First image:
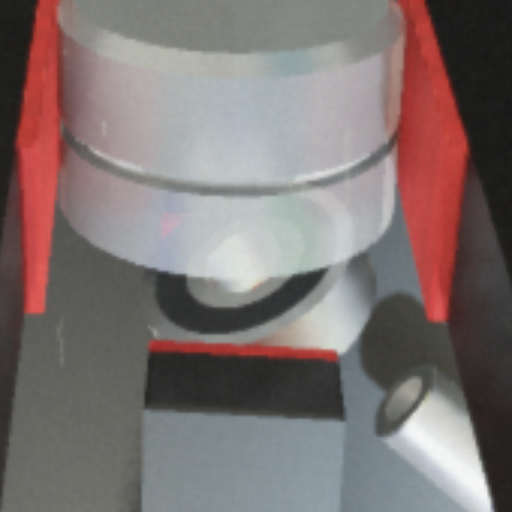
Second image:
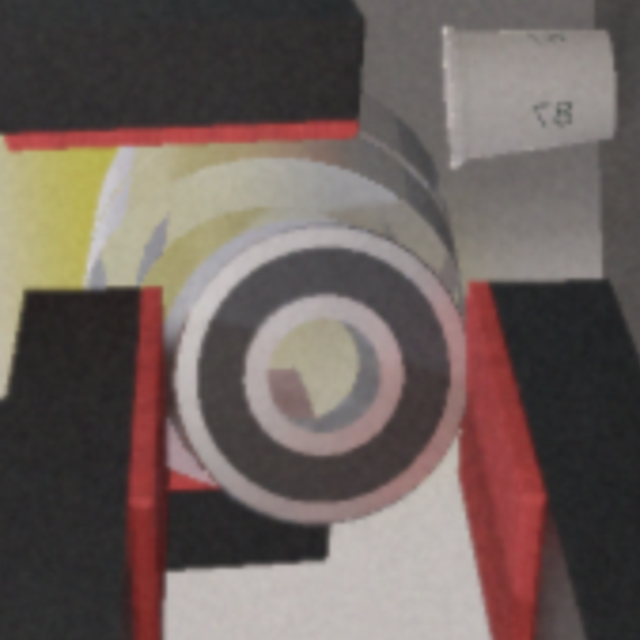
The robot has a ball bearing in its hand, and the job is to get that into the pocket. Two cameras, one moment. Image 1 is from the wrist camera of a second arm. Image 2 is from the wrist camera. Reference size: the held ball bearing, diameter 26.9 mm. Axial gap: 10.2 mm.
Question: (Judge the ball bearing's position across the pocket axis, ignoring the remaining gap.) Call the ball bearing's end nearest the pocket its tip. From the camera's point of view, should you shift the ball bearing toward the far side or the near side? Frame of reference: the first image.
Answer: The near side
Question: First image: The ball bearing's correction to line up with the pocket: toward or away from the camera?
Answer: Toward
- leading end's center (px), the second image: (303, 364)
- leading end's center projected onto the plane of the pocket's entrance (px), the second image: (301, 311)
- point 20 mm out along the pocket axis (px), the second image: (273, 445)
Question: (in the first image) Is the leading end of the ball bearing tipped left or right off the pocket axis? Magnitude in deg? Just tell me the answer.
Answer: 23° left
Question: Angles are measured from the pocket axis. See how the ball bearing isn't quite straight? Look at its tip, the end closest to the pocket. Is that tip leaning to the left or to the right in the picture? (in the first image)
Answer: Left
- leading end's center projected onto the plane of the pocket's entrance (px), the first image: (246, 182)
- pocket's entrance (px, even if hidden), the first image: (224, 193)
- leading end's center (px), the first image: (244, 260)
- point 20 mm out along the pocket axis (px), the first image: (220, 345)
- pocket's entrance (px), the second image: (272, 333)
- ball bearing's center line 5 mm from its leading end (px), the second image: (316, 370)
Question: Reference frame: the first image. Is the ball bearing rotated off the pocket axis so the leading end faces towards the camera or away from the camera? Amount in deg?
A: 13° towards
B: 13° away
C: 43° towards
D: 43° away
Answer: A
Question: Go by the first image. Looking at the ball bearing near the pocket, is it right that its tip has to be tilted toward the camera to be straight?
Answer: No
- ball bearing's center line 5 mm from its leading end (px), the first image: (259, 290)
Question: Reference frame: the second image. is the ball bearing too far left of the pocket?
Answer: no
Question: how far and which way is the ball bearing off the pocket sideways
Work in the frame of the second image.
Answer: 3 mm right
